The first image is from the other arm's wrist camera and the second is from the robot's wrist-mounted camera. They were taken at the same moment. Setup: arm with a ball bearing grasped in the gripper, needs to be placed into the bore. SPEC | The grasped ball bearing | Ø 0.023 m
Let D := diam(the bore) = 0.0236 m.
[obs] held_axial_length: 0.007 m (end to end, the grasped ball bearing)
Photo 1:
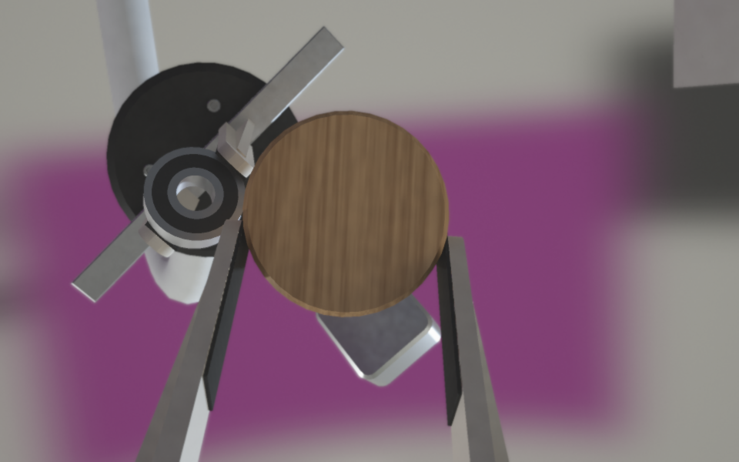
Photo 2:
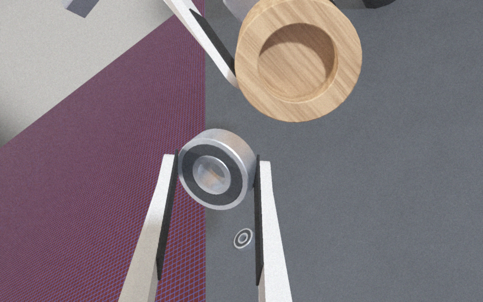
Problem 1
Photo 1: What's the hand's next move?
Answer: Tilt the ball bearing's rear end 15° right and 15° up in the image, pivoting on its leading end. Move the ball bearing 34 mm right and 6 mm down in the image. Then slide it straight in.
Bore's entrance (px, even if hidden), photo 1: (343, 218)
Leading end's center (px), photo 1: (195, 193)
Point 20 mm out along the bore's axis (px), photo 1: (341, 221)
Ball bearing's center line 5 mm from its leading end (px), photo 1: (194, 199)
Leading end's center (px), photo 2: (222, 164)
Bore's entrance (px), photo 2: (297, 65)
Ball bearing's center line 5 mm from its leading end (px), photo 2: (215, 171)
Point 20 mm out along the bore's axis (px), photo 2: (304, 87)
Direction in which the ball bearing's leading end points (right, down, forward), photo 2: [0.40, -0.40, 0.82]
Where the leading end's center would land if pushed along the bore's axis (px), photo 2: (225, 145)
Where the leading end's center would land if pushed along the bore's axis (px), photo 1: (183, 188)
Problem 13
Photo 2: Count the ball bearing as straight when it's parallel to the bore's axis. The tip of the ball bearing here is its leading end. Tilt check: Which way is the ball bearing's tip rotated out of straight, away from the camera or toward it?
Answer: The tip is rotated 3° away from the camera.
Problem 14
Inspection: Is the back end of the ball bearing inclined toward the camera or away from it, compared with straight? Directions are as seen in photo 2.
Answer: The back end is inclined 3° toward the camera.
